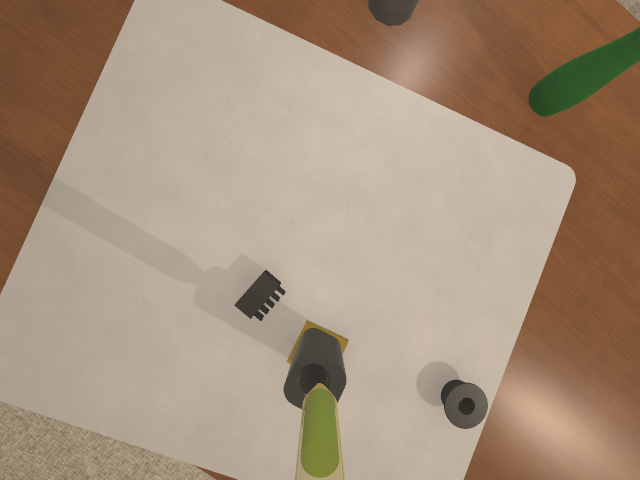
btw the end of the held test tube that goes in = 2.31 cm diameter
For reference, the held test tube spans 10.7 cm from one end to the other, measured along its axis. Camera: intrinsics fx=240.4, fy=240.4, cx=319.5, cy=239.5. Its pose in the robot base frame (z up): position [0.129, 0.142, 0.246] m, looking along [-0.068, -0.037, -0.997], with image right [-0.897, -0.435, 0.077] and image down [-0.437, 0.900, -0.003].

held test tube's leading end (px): (319, 386)
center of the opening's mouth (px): (313, 380)
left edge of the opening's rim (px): (297, 379)
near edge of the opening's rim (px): (314, 364)
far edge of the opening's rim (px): (312, 396)
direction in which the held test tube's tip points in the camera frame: [0.00, 0.00, 1.00]
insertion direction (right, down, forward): [0.02, 0.05, 1.00]
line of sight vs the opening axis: 27.4 degrees
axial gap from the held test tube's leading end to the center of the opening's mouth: 2.0 mm
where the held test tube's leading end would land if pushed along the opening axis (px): (320, 385)

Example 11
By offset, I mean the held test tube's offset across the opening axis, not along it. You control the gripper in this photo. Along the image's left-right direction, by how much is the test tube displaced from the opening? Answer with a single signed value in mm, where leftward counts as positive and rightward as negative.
-5.4 mm

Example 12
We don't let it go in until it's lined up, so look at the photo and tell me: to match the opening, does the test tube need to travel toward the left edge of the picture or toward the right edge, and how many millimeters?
Toward the left edge, 5.4 mm

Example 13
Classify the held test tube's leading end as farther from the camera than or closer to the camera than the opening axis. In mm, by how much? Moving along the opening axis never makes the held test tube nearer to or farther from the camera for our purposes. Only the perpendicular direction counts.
farther, 3.3 mm

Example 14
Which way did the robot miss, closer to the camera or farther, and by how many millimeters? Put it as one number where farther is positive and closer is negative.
+3.3 mm

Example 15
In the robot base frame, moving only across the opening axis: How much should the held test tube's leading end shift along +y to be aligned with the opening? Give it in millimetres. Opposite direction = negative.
-1.0

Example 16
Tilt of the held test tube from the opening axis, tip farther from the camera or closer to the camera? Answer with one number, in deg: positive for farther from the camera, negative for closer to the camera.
-2.9

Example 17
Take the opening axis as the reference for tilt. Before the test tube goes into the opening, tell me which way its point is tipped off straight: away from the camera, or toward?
Toward

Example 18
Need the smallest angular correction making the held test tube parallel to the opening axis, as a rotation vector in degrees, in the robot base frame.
[2, 2, 0]

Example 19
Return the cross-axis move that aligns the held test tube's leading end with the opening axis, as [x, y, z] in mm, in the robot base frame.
[6.2, -1.0, -0.7]

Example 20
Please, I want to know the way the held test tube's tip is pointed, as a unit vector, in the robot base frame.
[-0.07, -0.04, -1.00]
